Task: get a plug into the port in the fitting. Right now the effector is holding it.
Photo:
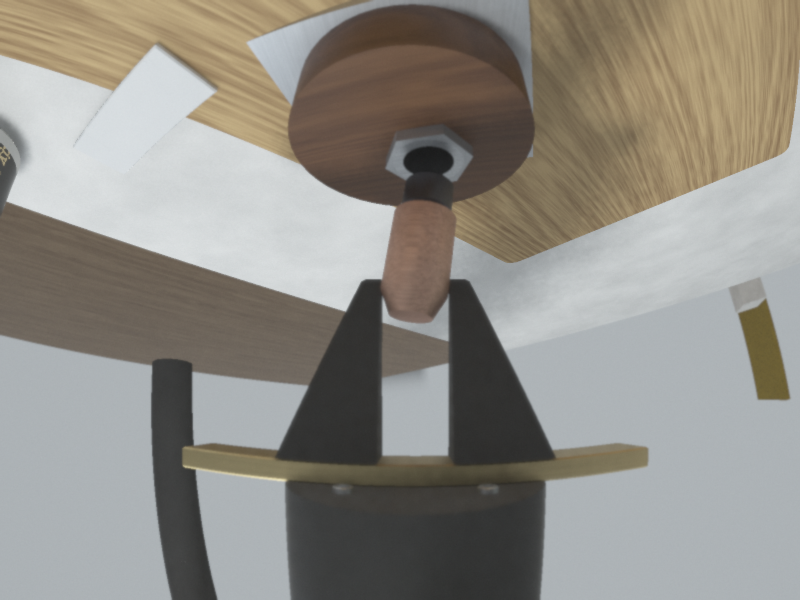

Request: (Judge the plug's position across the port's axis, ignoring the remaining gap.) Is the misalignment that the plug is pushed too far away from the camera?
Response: Yes
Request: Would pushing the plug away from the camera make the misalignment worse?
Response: Yes
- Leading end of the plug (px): (430, 180)
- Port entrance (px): (428, 162)
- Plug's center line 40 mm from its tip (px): (413, 297)
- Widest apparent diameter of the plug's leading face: 34 px
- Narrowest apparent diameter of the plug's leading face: 19 px
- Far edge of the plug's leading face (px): (430, 189)
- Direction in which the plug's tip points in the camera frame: [0.14, -0.94, 0.30]
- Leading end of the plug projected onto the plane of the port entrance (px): (430, 171)
